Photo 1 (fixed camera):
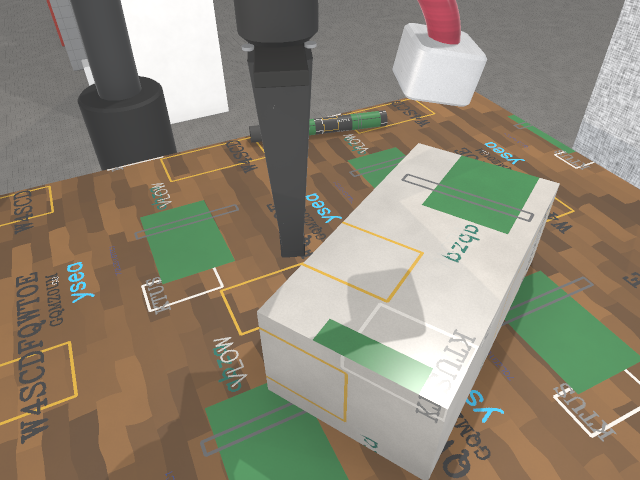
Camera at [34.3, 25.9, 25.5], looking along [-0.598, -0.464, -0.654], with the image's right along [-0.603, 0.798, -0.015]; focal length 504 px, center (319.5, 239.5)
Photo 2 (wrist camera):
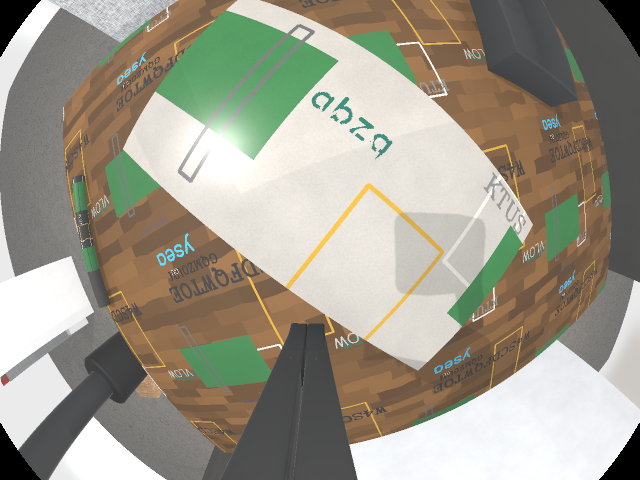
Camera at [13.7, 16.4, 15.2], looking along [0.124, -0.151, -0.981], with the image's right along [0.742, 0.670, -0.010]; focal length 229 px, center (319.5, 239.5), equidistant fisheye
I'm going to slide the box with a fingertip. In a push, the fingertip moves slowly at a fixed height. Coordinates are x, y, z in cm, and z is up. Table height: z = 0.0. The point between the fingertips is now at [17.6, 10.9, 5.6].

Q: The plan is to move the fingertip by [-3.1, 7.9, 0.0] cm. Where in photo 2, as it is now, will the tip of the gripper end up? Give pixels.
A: [377, 166]

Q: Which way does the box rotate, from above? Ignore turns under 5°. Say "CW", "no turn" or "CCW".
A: CCW
